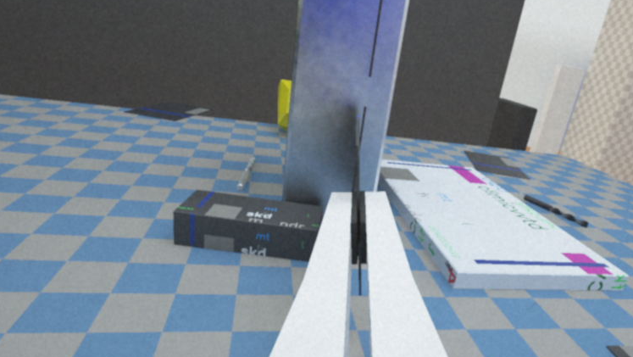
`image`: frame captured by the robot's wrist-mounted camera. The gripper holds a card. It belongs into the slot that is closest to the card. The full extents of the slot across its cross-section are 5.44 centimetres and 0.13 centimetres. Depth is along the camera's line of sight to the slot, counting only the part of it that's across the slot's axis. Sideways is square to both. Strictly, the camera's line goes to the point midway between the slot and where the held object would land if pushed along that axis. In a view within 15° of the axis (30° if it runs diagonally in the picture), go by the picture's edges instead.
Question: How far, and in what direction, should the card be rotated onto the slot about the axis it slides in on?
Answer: 9 degrees clockwise
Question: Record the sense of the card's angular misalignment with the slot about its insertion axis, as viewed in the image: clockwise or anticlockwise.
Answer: anticlockwise
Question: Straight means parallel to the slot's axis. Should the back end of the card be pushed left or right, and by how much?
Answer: Right, 5°
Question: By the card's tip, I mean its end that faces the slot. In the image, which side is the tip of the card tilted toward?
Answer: Right
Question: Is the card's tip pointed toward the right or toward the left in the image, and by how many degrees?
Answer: Toward the right, 5°
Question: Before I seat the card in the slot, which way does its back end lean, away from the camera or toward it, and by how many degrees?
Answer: Toward the camera, by 4 degrees.
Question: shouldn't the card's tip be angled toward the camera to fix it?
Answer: yes
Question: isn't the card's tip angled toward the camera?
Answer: no
